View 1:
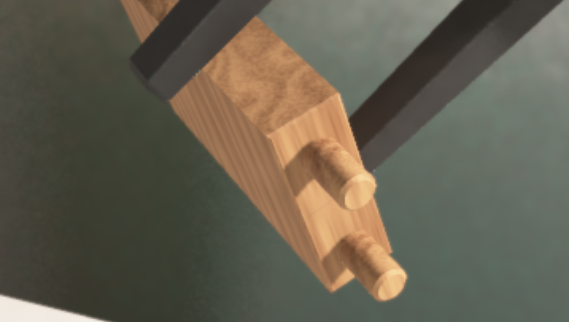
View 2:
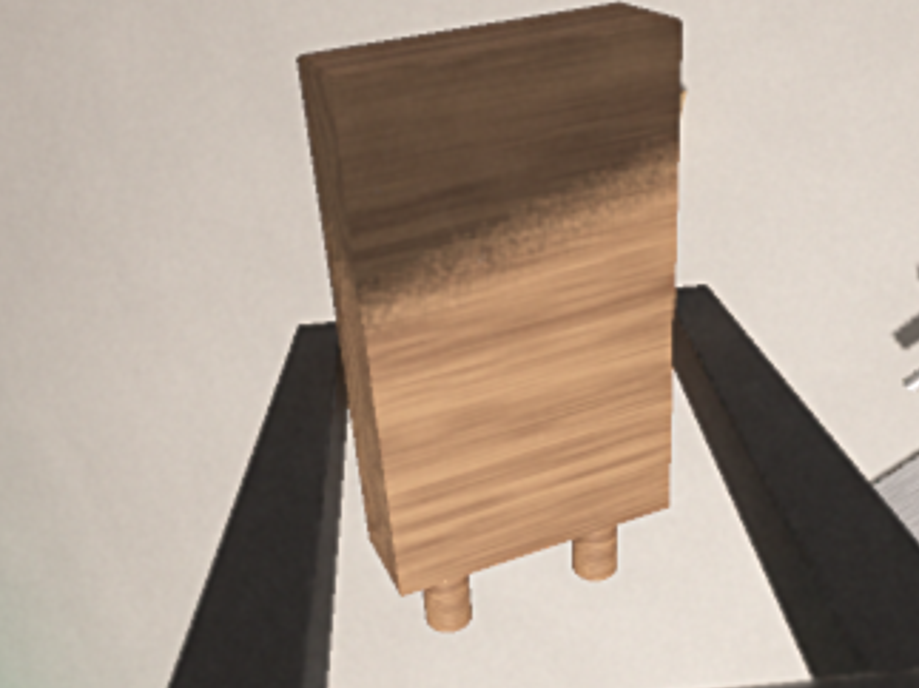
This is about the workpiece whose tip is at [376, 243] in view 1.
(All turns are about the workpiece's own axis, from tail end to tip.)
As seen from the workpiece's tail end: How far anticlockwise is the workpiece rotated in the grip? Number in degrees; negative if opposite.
20
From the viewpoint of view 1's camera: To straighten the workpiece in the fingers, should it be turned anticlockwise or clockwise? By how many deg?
Anticlockwise, 20°
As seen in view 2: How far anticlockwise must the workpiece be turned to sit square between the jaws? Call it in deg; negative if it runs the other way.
-20
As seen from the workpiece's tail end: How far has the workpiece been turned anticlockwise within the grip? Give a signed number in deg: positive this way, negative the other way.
20
